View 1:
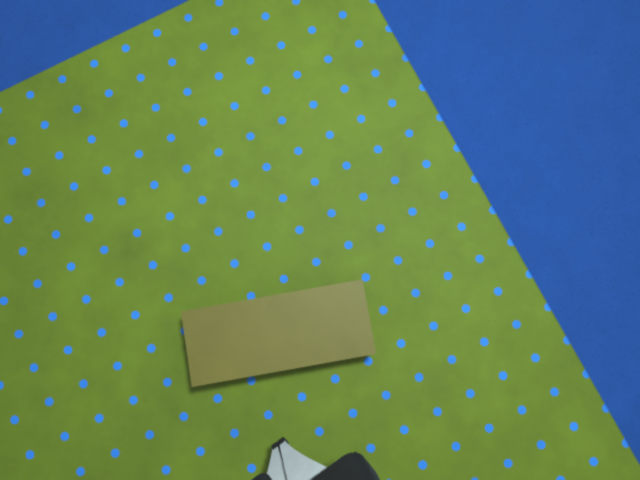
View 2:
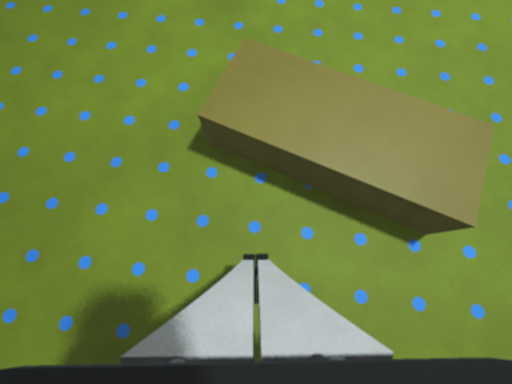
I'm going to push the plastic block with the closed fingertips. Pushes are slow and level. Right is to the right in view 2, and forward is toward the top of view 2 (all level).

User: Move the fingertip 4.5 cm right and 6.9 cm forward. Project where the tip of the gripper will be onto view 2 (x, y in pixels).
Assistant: [331, 140]

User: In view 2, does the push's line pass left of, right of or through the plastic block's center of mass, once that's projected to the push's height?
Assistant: Through it

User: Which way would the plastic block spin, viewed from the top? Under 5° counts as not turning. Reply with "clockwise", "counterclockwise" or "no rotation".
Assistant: no rotation
